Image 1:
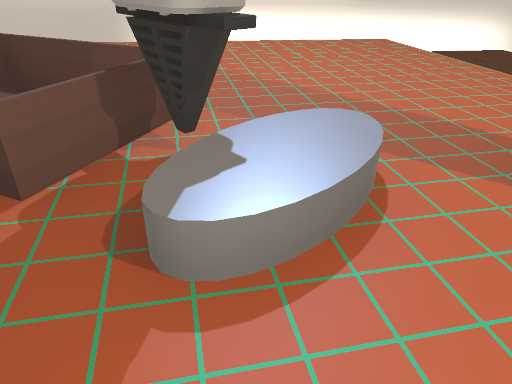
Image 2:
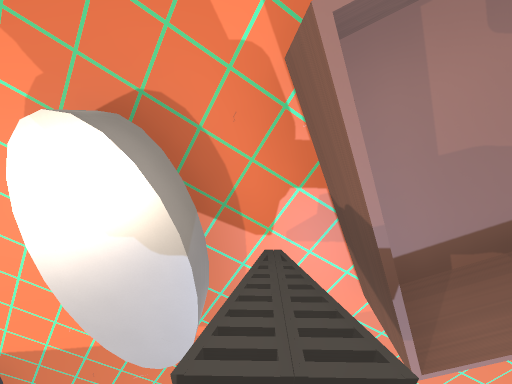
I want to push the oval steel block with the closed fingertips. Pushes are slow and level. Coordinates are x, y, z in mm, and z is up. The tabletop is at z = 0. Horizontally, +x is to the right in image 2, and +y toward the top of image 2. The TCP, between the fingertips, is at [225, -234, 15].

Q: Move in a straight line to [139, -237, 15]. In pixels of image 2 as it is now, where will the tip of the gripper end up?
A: [128, 258]

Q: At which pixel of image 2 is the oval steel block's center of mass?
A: [132, 256]

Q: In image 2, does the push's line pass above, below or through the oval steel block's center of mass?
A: Through it

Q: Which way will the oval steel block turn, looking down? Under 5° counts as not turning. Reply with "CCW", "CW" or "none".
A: none

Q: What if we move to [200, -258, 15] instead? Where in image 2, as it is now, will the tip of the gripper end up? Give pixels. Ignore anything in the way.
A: [231, 285]
